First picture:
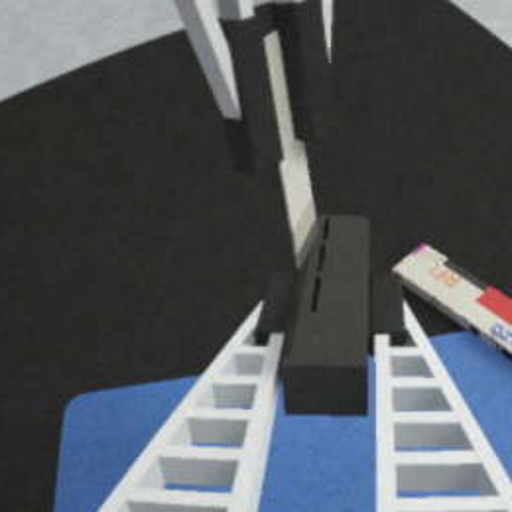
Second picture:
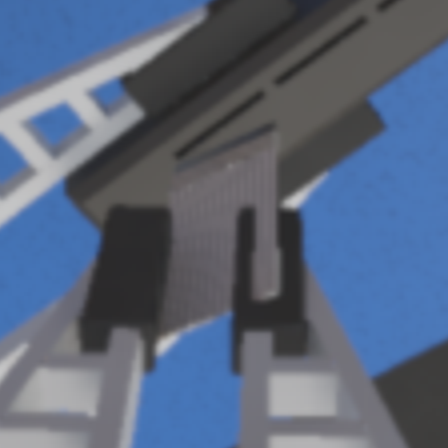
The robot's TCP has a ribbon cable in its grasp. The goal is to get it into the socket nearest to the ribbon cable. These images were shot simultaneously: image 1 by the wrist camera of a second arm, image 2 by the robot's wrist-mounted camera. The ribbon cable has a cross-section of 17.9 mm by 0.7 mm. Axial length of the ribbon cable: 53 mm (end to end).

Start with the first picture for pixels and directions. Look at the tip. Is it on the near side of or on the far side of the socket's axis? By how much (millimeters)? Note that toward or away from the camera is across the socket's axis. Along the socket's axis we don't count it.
1 mm to the far side

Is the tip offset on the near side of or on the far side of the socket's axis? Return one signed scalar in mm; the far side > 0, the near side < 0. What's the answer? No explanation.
1

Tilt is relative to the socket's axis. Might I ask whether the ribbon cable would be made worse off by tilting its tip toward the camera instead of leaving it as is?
No

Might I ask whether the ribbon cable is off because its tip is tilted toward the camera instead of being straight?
No

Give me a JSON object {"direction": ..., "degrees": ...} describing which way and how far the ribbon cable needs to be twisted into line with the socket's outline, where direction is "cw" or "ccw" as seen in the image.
{"direction": "ccw", "degrees": 10}

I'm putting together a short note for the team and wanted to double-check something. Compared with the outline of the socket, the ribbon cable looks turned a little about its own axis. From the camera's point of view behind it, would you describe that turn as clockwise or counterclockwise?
Clockwise

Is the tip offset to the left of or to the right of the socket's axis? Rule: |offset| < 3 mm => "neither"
neither

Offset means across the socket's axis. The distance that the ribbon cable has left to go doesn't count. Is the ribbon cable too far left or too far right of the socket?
left

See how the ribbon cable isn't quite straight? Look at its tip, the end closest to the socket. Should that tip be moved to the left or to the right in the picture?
Left

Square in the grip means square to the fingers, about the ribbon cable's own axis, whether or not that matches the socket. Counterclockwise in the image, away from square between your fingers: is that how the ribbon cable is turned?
Yes

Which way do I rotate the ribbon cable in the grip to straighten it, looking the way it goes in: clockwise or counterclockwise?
clockwise

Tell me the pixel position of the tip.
[308, 248]

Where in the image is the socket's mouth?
[315, 292]

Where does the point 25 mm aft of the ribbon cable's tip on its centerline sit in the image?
[292, 154]

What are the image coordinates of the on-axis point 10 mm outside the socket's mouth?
[314, 255]

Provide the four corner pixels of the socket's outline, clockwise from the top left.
[316, 275], [320, 275], [315, 310], [310, 310]

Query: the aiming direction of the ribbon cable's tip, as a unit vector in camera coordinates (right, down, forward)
[0.11, 0.79, 0.60]

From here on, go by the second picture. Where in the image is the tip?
[225, 145]

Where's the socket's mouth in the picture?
[219, 125]

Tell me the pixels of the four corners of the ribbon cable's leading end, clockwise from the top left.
[175, 165], [274, 120], [276, 124], [177, 169]

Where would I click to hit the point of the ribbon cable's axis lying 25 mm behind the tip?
[219, 216]

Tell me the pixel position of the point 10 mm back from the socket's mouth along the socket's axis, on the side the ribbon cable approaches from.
[226, 149]

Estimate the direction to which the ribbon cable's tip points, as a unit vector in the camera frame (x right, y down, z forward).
[0.05, -0.47, 0.88]

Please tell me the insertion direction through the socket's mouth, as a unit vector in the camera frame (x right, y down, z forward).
[-0.11, -0.48, 0.87]

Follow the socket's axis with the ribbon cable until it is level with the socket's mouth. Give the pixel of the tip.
[216, 116]

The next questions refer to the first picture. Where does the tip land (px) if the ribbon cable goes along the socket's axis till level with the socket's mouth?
[309, 291]

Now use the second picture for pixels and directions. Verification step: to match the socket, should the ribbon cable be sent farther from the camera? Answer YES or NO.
YES

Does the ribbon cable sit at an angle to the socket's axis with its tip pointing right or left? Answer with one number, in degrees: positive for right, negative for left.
9

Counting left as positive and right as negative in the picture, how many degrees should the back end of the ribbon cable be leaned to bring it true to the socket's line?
-9°
